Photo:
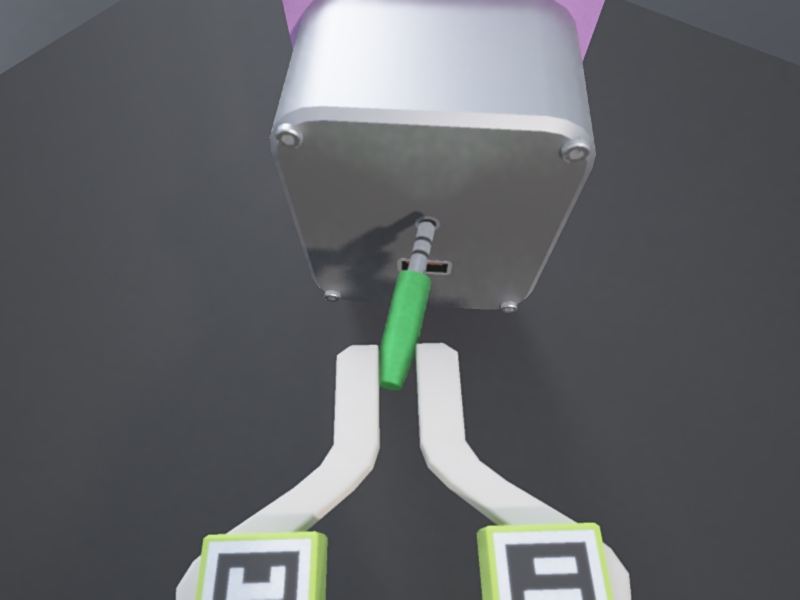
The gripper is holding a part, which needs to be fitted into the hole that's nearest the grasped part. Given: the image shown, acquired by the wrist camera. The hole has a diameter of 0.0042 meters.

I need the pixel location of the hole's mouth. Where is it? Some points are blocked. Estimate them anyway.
(427, 224)
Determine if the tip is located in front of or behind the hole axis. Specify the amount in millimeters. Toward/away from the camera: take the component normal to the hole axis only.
in front, 6.0 mm
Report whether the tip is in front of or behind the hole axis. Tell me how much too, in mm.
in front, 6.0 mm
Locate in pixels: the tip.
(427, 225)
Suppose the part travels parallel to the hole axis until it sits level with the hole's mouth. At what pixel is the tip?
(428, 207)
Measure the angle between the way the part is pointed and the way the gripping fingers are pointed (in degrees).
14°
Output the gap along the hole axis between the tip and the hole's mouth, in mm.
4.8 mm
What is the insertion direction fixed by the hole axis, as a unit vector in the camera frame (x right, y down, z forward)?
[0.07, -0.88, 0.46]
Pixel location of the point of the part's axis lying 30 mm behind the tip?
(397, 351)
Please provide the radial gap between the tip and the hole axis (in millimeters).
6.0 mm
